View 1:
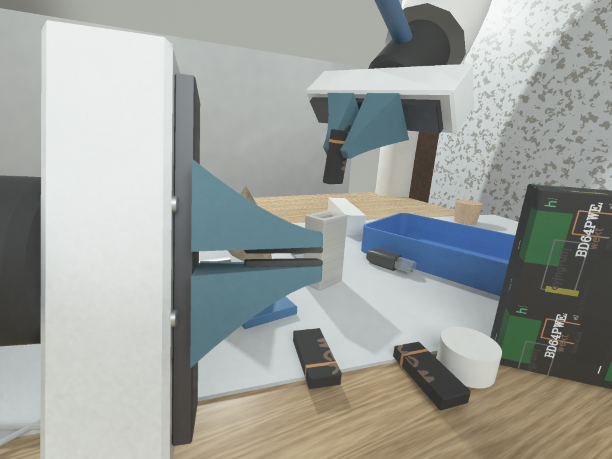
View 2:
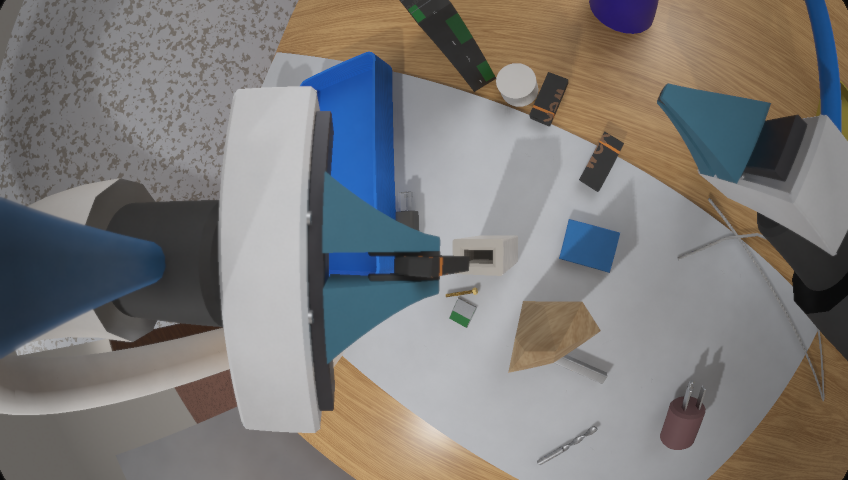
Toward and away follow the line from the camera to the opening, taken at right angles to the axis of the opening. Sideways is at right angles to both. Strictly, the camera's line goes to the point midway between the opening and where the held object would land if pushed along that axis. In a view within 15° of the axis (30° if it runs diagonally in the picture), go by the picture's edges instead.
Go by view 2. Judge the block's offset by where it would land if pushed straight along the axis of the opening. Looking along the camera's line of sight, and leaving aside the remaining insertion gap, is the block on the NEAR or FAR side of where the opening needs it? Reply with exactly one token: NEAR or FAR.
FAR
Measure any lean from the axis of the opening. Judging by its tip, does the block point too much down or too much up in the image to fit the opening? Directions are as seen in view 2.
down
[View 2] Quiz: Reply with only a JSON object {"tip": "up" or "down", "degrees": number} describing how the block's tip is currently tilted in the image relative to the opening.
{"tip": "down", "degrees": 5}
